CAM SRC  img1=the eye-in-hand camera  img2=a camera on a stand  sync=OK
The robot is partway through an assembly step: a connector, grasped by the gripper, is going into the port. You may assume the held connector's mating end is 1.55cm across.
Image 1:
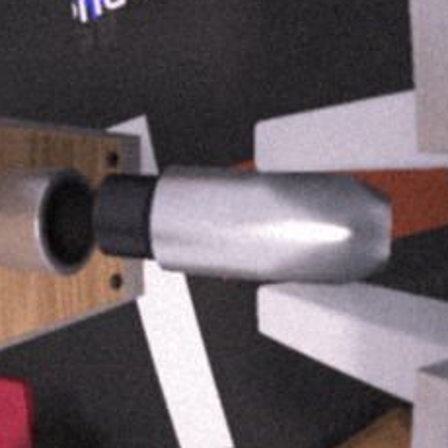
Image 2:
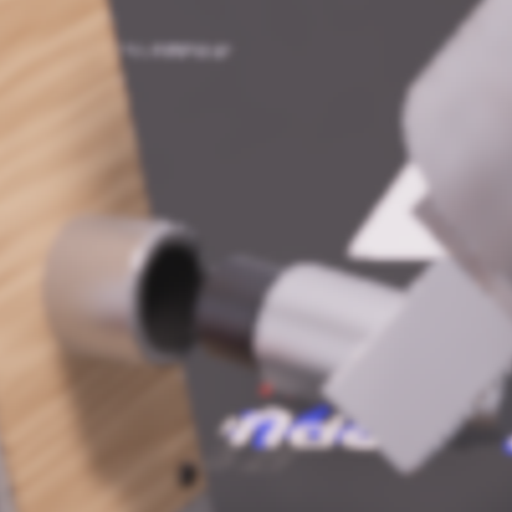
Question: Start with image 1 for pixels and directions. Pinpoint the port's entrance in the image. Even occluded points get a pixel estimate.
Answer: [71, 222]

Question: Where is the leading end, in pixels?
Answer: [100, 213]

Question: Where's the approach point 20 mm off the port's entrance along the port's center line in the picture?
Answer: [162, 224]

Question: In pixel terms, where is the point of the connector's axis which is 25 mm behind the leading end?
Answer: [230, 223]

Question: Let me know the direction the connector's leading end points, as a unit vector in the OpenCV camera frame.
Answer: [-0.99, -0.04, 0.16]

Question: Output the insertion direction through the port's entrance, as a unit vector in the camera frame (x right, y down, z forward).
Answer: [-0.96, 0.02, 0.28]

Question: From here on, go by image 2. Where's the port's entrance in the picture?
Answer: [171, 296]

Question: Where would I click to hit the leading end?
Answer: [215, 303]

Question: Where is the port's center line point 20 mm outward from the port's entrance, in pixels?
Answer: [288, 313]

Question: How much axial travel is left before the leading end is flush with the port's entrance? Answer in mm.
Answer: 6.3 mm

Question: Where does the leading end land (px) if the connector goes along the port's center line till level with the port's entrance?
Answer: [178, 298]

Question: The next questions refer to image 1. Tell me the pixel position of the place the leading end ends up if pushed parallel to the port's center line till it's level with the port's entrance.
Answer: [73, 213]

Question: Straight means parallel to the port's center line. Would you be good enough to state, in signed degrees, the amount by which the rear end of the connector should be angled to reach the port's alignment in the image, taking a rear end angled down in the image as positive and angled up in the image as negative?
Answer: -3°

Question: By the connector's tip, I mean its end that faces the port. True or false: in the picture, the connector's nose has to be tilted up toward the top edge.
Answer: False

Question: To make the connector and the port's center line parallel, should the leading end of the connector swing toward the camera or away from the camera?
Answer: away

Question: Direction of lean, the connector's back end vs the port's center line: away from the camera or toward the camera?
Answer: away

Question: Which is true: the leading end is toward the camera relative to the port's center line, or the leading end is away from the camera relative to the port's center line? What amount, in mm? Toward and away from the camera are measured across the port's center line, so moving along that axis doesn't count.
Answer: away, 0.8 mm

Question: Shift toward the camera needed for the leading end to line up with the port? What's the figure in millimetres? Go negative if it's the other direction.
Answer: 0.8

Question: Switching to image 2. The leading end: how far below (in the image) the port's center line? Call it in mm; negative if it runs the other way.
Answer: 0.0
